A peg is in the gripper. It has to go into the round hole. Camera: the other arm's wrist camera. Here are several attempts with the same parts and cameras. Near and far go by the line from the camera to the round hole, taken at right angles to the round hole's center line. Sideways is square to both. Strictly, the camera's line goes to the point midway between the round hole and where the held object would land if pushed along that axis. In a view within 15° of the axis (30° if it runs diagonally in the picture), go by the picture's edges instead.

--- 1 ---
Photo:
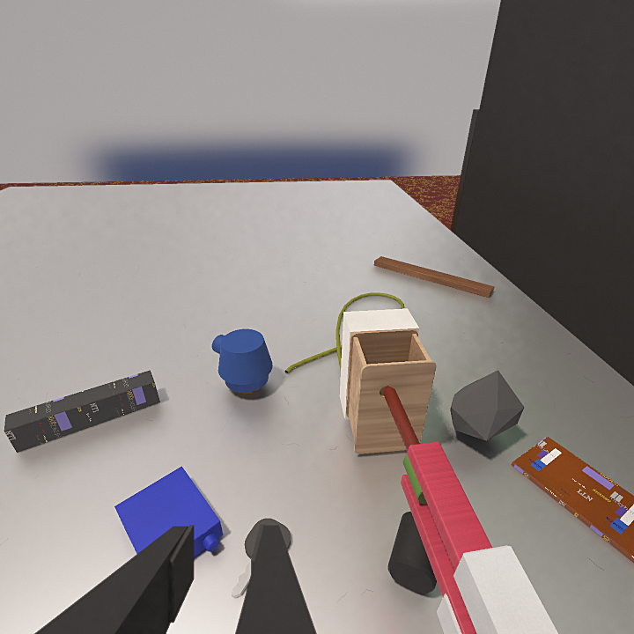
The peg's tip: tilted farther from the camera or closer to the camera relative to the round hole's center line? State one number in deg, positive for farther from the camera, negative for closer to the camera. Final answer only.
-4

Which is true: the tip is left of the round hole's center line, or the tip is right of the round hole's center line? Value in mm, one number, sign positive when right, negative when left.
2

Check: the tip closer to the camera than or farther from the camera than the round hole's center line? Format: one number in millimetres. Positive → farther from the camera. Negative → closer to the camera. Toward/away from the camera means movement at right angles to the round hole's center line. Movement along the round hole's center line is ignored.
-4

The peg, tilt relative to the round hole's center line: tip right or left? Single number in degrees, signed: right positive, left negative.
-2
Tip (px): (387, 386)
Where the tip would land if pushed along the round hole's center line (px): (387, 386)

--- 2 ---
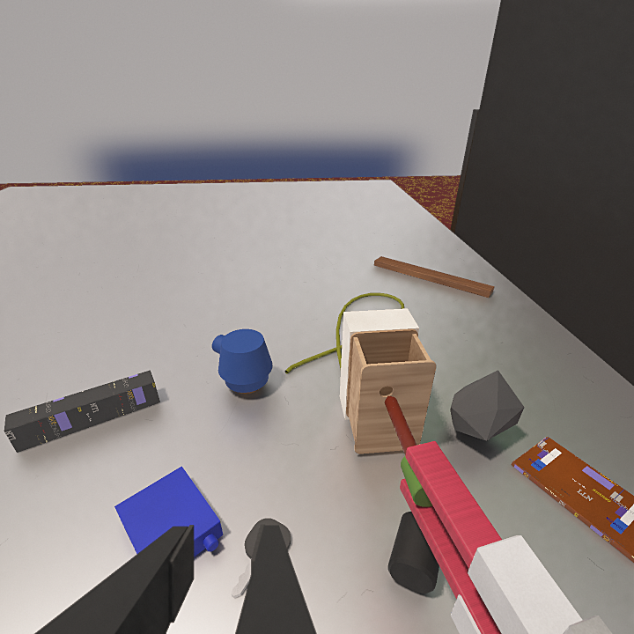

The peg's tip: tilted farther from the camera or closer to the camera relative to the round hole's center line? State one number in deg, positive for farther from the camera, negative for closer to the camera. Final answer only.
4

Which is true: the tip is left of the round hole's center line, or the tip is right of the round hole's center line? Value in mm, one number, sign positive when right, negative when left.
0

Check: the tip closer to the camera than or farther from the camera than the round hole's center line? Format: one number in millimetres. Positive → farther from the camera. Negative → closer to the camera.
4

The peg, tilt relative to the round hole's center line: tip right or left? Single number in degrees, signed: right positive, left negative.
-1
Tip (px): (388, 396)
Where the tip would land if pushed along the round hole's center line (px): (388, 395)

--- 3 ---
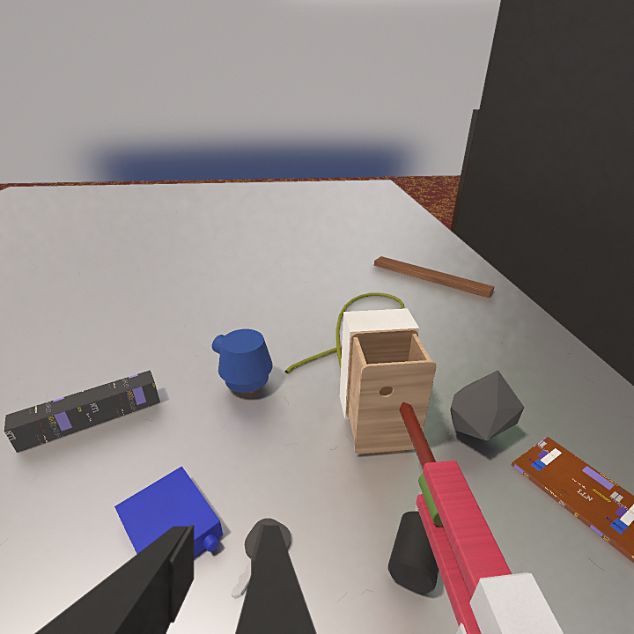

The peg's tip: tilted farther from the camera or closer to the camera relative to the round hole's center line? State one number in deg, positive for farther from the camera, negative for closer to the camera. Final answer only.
0

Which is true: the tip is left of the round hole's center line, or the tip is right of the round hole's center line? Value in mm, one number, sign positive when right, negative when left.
8

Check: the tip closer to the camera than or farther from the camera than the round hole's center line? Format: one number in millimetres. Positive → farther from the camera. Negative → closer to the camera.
4

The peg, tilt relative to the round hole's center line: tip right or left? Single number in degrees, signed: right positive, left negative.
0
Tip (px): (403, 403)
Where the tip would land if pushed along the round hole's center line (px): (398, 391)

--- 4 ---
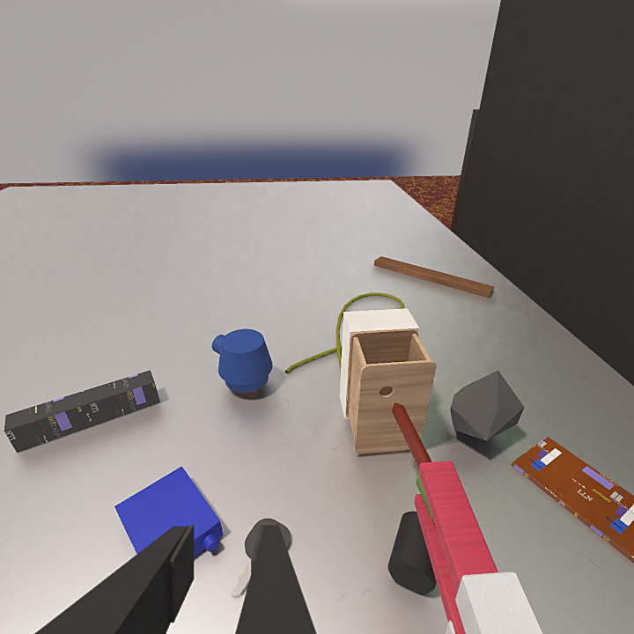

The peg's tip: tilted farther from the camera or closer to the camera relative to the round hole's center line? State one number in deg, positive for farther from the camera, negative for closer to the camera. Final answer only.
-2

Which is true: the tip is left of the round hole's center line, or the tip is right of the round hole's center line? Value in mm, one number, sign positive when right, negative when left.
3

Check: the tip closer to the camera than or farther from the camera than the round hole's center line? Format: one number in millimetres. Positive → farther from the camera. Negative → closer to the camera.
4

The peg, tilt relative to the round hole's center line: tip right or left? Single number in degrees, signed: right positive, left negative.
-4
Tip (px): (395, 403)
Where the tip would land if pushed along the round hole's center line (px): (391, 393)

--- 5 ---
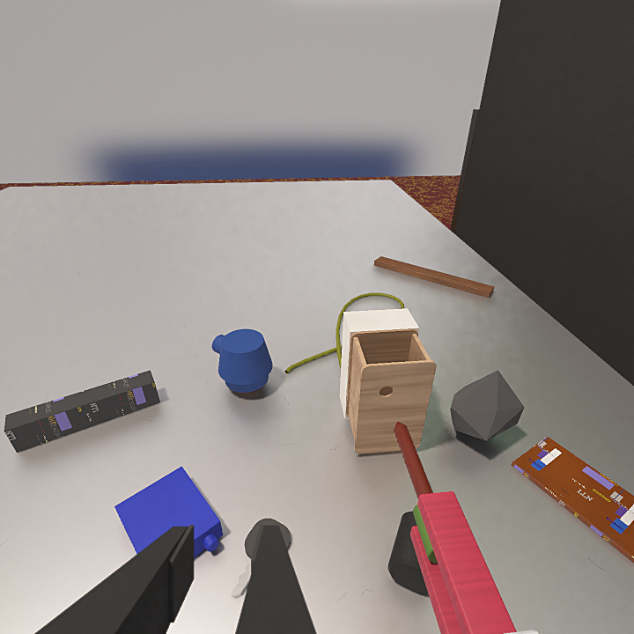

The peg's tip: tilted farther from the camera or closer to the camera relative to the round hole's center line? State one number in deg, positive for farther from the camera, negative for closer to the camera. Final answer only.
0

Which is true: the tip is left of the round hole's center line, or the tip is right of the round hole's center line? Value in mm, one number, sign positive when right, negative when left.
0

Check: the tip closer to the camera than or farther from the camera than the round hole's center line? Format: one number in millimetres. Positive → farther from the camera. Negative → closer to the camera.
0

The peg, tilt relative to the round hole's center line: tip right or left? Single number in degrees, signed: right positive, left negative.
0
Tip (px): (398, 423)
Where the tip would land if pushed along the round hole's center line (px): (386, 391)

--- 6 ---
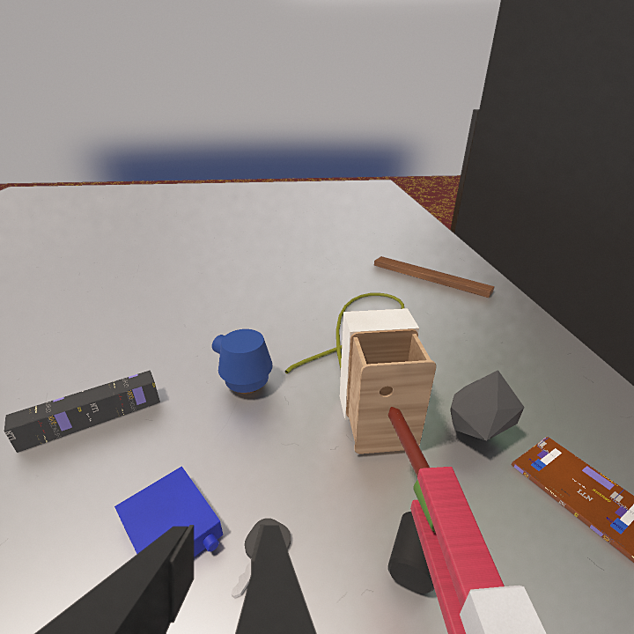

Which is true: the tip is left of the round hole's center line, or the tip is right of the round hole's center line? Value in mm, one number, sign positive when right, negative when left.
-1

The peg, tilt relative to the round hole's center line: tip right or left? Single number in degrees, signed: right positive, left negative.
-5
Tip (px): (391, 408)
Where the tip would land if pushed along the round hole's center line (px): (385, 391)

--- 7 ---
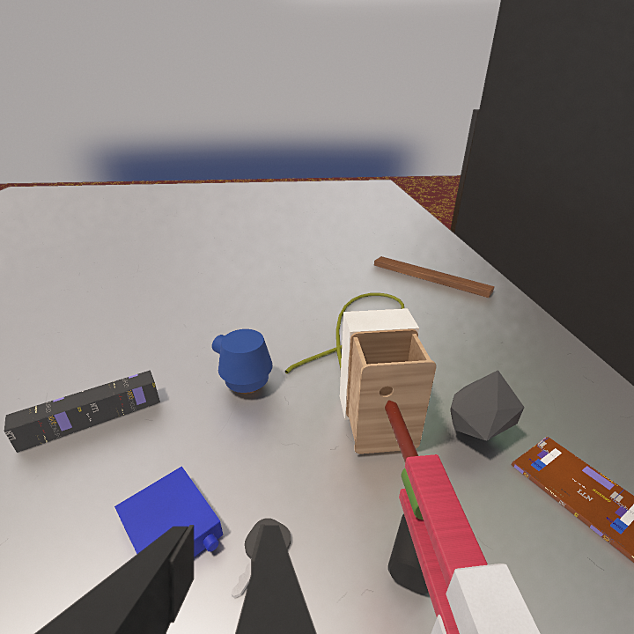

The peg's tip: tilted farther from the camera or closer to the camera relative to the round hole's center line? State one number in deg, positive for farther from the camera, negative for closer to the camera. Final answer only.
2

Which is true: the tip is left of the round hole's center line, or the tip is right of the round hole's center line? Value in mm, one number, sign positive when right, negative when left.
-1

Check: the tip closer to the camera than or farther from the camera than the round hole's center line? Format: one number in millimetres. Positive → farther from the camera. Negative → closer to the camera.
1

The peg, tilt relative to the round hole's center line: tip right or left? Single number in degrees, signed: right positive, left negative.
-1
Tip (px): (389, 401)
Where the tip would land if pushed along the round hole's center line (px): (386, 393)

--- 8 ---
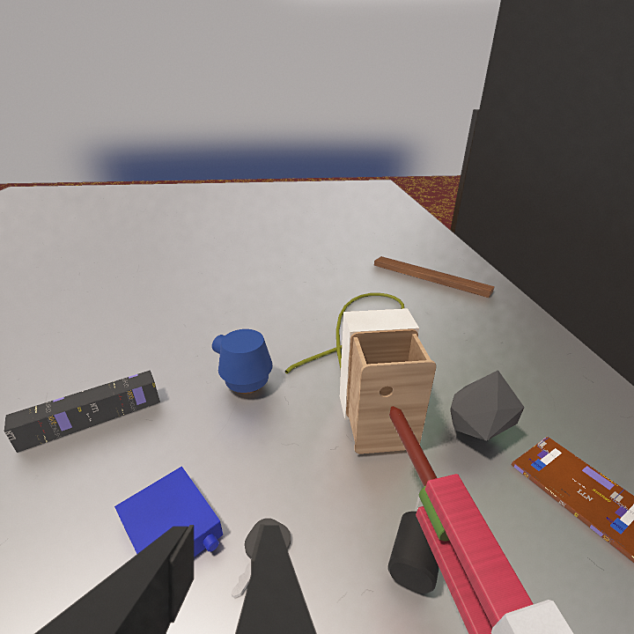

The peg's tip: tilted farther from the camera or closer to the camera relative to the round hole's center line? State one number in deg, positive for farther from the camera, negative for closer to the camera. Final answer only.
-8

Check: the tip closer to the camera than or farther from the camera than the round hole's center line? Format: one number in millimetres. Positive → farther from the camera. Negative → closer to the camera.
-4

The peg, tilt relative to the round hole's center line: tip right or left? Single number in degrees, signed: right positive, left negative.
-5
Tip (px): (392, 407)
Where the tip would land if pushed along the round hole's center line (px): (385, 387)
